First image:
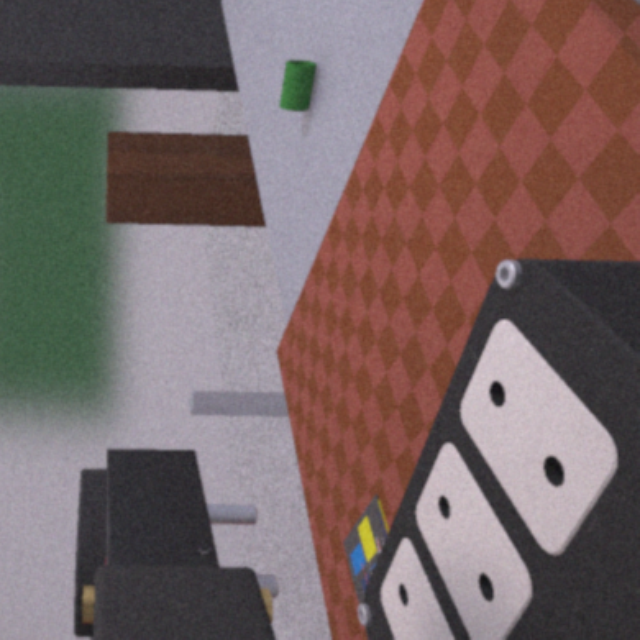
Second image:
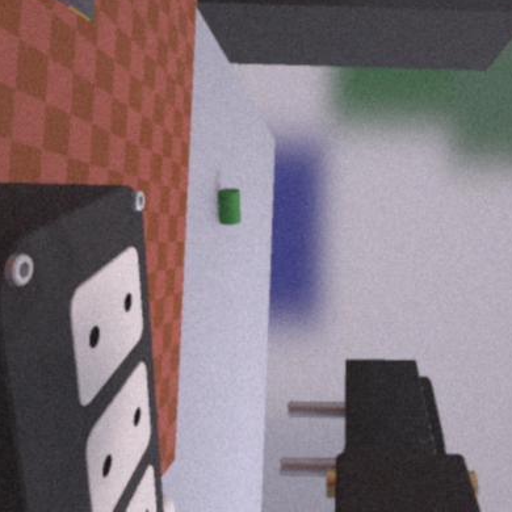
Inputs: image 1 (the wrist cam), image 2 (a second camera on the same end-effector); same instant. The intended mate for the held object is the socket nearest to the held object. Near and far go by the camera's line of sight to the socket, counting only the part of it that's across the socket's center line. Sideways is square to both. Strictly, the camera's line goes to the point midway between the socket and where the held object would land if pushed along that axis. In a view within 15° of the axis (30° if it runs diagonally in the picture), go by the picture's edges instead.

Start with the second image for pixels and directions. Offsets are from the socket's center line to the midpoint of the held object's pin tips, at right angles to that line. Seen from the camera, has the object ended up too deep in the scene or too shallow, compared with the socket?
Too shallow
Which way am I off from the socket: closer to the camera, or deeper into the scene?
Closer to the camera.
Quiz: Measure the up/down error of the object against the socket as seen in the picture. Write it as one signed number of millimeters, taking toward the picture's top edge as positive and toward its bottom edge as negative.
+1 mm
